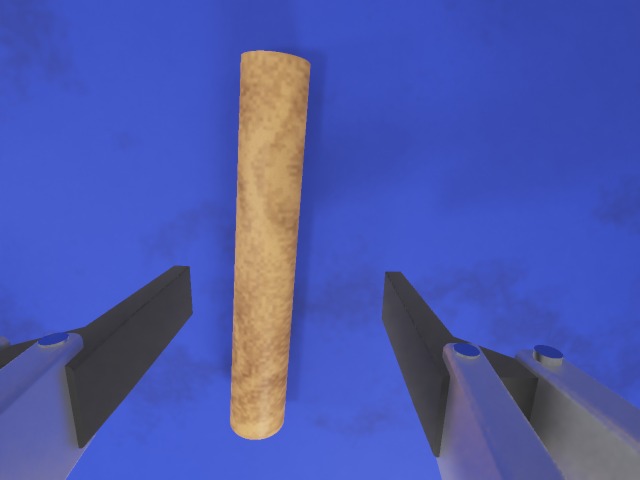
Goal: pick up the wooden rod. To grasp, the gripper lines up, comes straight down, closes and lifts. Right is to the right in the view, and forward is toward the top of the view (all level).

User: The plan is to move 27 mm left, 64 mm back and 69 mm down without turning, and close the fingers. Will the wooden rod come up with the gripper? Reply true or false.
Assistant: false

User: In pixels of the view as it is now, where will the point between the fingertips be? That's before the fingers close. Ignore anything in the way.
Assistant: (254, 350)

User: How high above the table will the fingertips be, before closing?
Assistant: 31 mm

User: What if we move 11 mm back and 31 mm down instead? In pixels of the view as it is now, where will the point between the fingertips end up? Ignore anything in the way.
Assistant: (294, 289)
